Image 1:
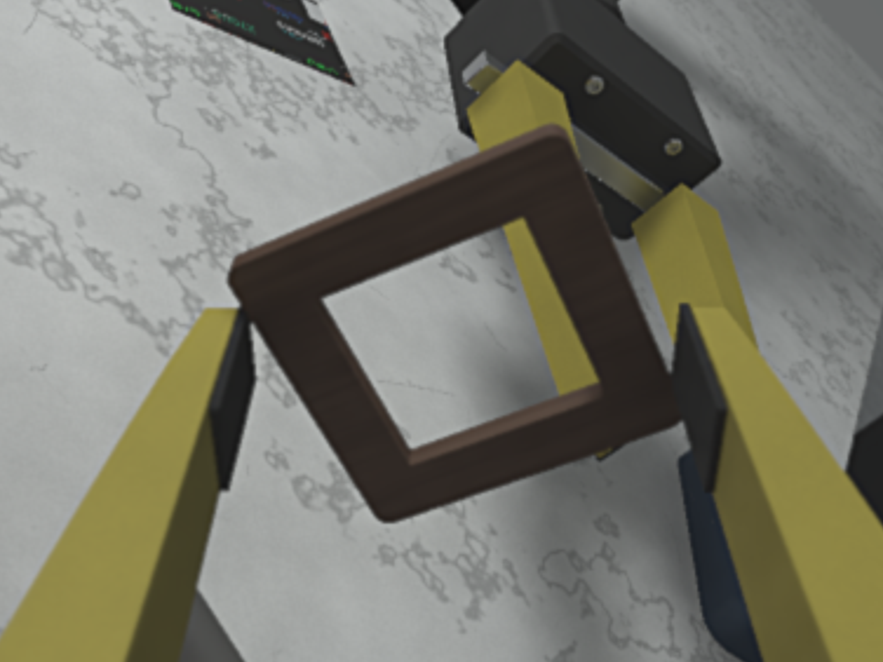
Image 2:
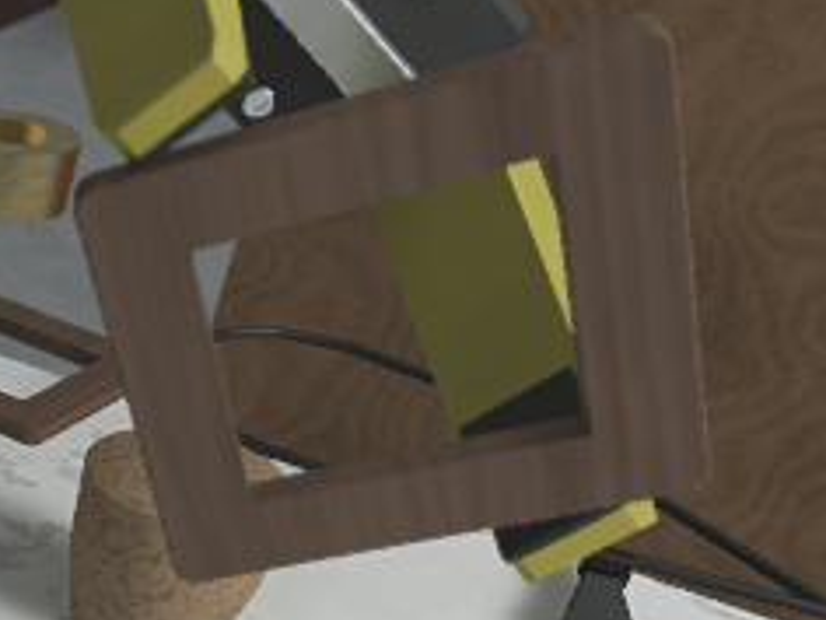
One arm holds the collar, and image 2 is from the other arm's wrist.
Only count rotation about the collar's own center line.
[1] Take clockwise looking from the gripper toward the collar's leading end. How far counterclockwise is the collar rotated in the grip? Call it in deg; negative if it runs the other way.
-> 25
